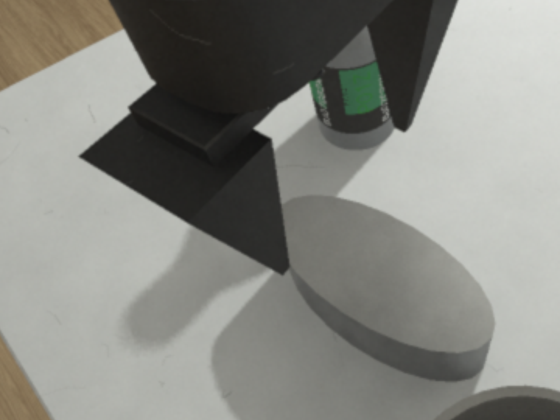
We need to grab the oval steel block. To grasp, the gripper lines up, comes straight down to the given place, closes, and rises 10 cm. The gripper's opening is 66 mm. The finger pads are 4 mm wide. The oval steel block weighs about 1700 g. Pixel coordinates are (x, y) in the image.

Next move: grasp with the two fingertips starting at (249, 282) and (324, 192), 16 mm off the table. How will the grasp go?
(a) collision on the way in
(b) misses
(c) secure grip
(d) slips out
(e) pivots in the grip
d
